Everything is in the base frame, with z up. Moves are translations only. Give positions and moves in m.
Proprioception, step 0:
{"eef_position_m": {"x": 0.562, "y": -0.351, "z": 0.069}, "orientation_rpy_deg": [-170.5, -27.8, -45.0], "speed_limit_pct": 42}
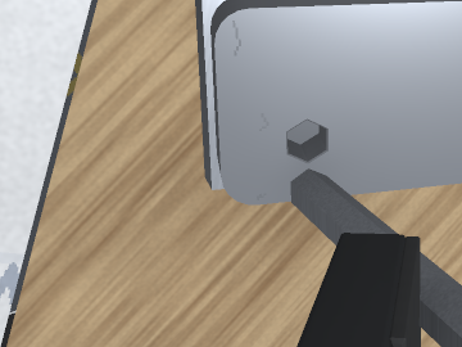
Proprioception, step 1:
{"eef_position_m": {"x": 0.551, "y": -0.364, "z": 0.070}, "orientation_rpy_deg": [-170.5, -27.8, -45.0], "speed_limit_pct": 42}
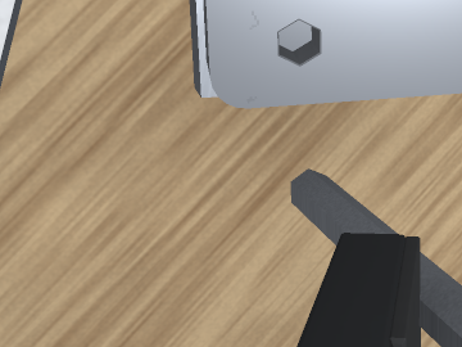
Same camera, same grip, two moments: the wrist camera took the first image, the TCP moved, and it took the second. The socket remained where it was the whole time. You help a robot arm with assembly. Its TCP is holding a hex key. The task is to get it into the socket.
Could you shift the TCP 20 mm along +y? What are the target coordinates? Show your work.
Now at {"x": 0.551, "y": -0.364, "z": 0.070}
Move by {"x": 0.000, "y": 0.020, "z": 0.000}
x: 0.551 + 0.000 = 0.551
y: -0.364 + 0.020 = -0.344
z: 0.070 + 0.000 = 0.070
Final answer: {"x": 0.551, "y": -0.344, "z": 0.070}
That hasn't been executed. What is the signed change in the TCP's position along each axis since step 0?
{"x": -0.011, "y": -0.013, "z": 0.001}
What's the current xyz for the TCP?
{"x": 0.551, "y": -0.364, "z": 0.070}
